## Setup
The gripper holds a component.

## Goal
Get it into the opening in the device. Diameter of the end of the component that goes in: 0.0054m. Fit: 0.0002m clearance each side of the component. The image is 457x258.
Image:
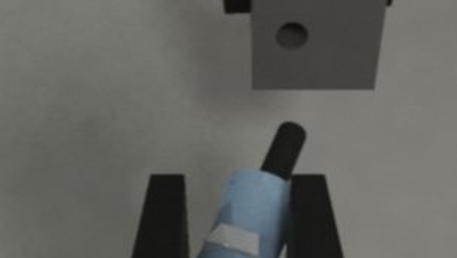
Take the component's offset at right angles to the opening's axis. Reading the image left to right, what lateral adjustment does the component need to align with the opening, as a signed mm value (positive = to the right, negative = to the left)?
+1.1 mm

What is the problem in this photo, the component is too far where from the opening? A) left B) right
A

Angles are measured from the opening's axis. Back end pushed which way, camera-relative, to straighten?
Toward the camera.

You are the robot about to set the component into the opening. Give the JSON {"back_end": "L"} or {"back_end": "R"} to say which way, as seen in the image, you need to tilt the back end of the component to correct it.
{"back_end": "R"}

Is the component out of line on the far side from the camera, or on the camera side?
On the far side from the camera, 11.3 mm.

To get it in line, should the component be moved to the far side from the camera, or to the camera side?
To the camera side, 11.3 mm.
